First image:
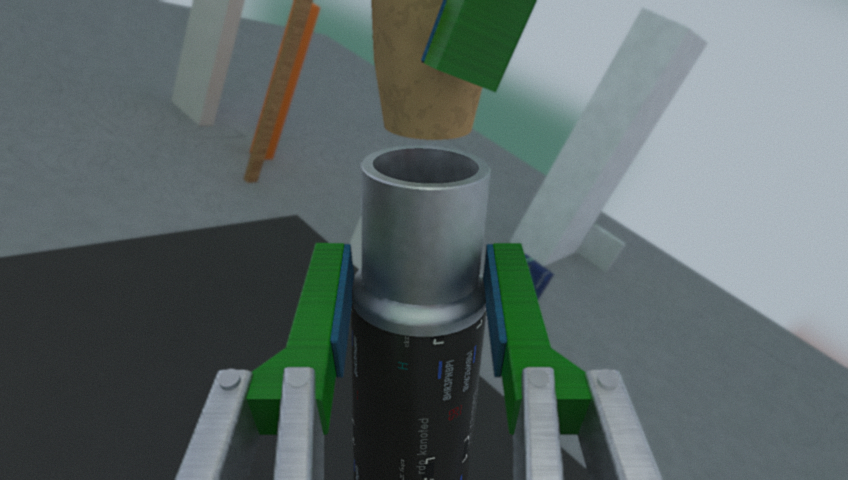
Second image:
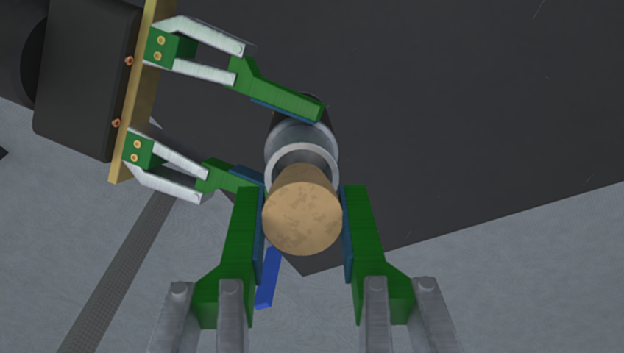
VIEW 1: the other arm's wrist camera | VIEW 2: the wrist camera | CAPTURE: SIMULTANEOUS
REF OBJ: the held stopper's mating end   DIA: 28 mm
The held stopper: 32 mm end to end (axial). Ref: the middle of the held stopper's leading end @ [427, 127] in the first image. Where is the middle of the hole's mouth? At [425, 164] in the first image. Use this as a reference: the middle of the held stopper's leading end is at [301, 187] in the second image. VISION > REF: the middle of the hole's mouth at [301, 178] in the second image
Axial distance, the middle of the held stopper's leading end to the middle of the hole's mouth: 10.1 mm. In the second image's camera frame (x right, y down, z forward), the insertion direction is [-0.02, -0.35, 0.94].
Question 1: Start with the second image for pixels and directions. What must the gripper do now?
It's lined up and straight, so slide it straight in.

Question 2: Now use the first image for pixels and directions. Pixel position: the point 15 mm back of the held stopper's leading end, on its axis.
[430, 67]

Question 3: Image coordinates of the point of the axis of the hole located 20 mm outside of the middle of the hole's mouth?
[429, 88]

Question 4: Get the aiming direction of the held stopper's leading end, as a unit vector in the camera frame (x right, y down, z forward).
[-0.04, 0.89, 0.45]

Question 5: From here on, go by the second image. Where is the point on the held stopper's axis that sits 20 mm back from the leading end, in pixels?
[302, 206]

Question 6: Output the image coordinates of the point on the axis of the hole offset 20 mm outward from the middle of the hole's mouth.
[302, 195]

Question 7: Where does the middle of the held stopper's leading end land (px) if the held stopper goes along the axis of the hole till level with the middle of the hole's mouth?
[301, 178]

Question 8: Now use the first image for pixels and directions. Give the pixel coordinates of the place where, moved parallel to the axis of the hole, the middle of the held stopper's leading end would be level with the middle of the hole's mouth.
[425, 164]
